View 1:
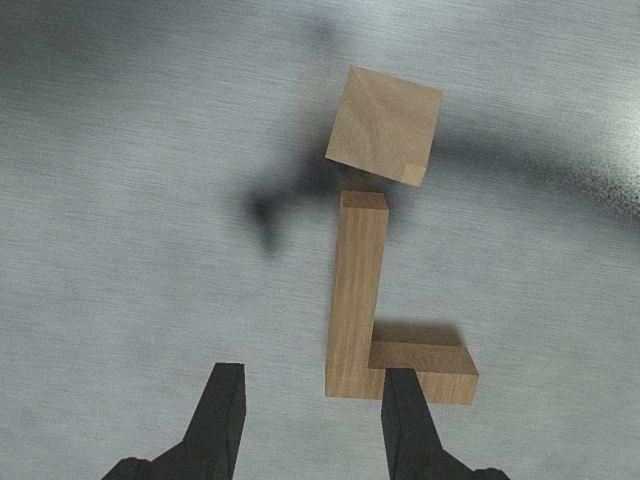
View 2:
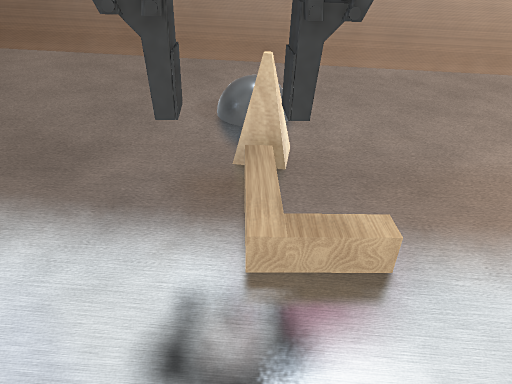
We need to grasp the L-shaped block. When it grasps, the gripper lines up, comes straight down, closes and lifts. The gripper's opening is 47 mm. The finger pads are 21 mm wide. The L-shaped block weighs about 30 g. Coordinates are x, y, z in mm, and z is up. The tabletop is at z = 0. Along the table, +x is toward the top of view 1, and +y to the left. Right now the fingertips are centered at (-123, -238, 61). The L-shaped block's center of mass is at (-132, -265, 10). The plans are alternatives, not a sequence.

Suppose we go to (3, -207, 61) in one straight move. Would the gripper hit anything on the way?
No

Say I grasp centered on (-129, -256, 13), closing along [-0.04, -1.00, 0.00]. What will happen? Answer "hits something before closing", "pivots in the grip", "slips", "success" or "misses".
success

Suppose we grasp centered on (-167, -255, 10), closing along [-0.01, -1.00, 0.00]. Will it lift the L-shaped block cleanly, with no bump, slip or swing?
No.

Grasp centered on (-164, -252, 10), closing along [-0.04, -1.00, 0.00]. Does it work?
No.

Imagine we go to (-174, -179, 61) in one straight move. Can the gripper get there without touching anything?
Yes

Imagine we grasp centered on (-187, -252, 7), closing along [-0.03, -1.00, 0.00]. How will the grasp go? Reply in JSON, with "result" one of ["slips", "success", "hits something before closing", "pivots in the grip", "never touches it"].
{"result": "never touches it"}
